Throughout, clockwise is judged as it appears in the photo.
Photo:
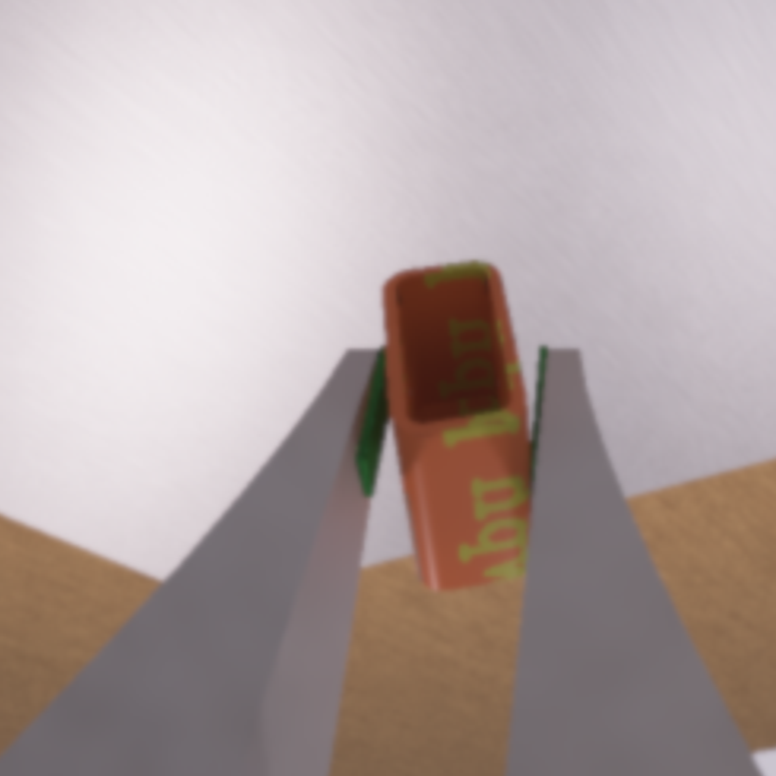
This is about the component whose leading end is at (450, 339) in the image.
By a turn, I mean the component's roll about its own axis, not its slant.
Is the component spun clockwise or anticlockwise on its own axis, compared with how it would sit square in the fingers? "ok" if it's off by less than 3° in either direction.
Anticlockwise
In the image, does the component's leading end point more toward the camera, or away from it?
Toward
